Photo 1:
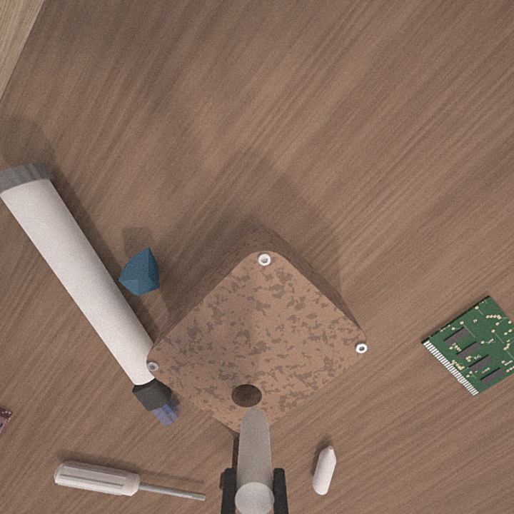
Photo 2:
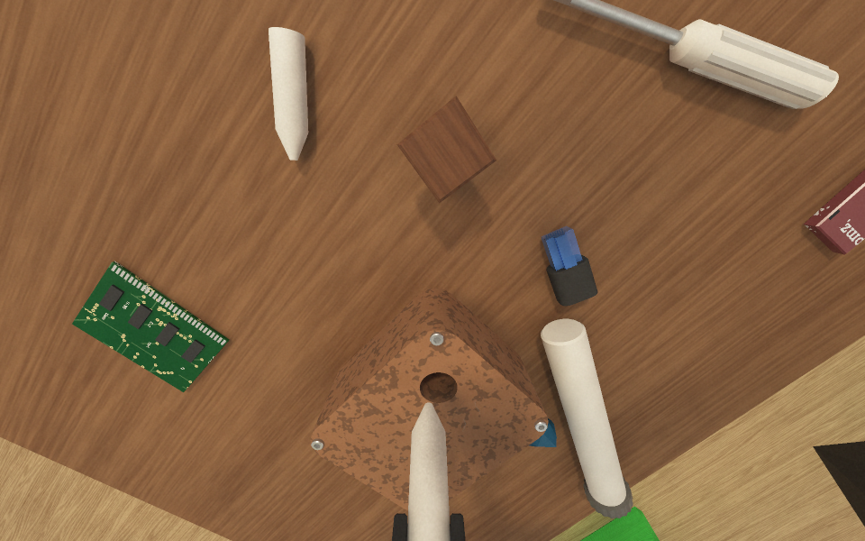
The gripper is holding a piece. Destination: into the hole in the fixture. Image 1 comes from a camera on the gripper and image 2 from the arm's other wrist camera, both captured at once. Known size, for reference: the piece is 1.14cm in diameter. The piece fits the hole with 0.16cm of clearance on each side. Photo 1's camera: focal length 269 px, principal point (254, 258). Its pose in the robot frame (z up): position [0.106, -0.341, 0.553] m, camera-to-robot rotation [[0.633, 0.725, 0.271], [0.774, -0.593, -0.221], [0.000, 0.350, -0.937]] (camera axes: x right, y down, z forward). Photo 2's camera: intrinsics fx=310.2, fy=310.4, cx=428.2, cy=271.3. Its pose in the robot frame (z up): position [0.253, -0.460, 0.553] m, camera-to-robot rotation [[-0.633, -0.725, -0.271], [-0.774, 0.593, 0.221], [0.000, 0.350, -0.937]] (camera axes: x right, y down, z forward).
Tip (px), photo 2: (428, 404)
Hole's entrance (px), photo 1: (246, 396)
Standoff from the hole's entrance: 7.6 mm
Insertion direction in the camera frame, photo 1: [0.00, -0.35, 0.94]
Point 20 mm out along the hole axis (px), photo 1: (245, 437)
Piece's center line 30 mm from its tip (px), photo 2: (428, 502)

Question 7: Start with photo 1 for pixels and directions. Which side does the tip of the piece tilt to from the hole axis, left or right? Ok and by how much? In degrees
0 degrees
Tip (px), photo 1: (254, 408)
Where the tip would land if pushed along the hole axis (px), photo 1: (254, 394)
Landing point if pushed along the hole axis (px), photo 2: (428, 390)
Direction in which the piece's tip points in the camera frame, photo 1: [0.00, -0.10, 1.00]
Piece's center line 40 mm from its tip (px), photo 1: (254, 497)
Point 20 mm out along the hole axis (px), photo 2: (440, 431)

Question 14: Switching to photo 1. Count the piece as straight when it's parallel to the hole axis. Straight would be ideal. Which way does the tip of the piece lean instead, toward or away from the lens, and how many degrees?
Away from the lens, 15°

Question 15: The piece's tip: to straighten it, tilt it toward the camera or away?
Toward, by 15°.
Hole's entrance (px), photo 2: (438, 388)
